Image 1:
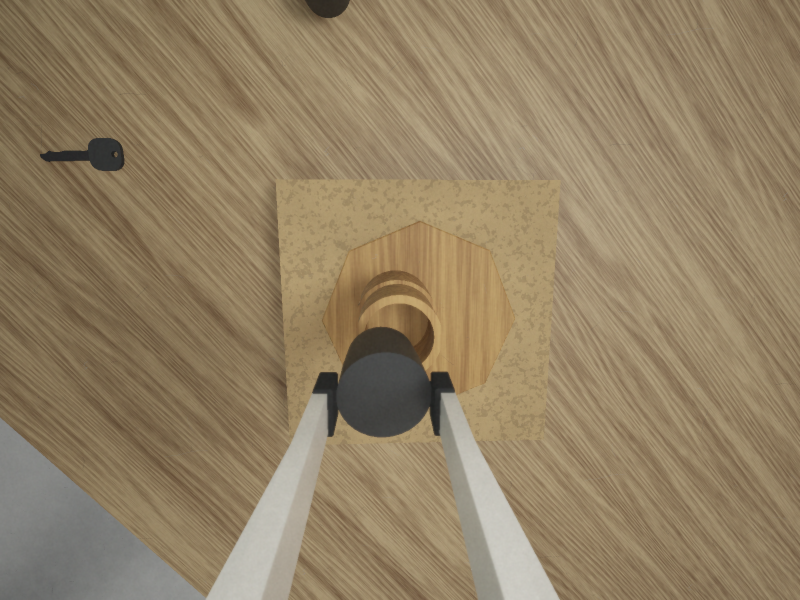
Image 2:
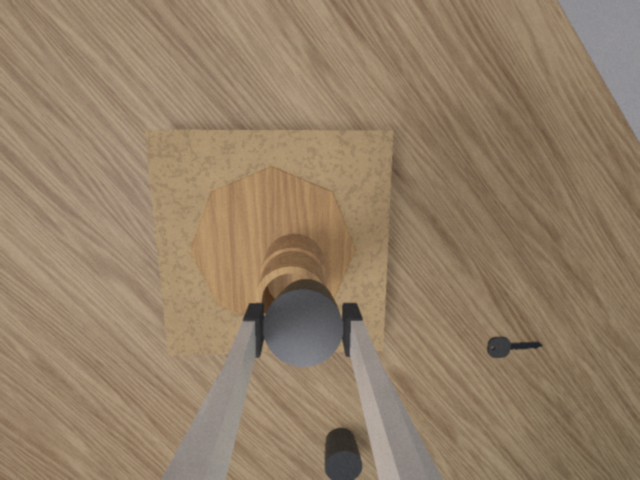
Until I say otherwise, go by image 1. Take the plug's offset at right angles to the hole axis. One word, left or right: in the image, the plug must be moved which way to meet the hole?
right
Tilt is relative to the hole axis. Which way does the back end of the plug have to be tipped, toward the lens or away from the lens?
Toward the lens
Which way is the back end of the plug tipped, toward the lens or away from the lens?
Away from the lens
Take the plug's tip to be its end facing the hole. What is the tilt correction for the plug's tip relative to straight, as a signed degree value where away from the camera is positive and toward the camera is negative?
+7°
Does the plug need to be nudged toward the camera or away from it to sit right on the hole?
Toward it
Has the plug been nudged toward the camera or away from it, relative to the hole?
Away from it
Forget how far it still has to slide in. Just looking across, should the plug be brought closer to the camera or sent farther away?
closer
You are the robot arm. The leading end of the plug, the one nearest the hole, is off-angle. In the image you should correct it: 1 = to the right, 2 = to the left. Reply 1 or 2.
1
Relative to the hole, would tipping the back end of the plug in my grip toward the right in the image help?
No
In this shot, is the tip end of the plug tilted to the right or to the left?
It's tilted to the left.
